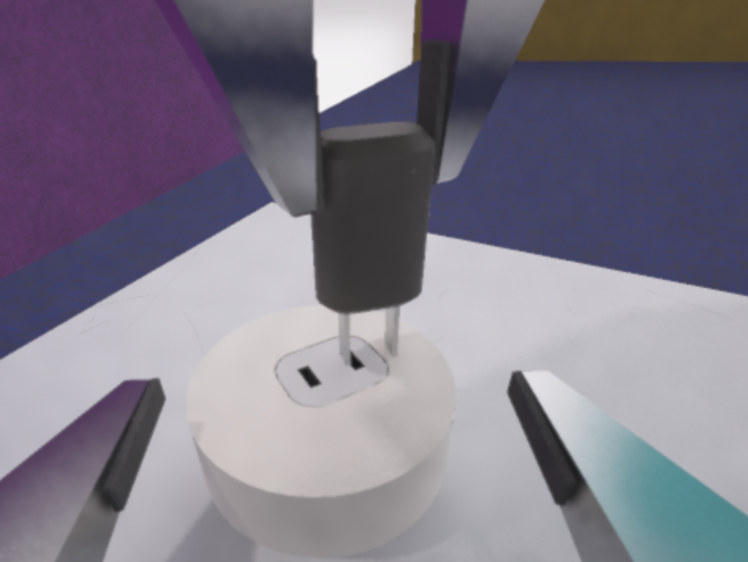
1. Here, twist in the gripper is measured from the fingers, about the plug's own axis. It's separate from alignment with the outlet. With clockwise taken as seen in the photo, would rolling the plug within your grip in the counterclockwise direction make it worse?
No
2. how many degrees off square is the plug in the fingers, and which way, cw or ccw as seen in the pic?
15.3° cw
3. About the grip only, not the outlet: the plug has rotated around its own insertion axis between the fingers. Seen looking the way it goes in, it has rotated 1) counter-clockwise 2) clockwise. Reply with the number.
2
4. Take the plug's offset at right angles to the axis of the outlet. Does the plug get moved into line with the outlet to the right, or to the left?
left
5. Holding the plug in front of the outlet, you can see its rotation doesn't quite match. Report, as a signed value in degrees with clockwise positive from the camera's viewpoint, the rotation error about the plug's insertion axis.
+15.3 degrees
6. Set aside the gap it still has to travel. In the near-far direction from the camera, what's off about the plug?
It's too far from the camera.
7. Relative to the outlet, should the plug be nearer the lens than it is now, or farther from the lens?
Nearer
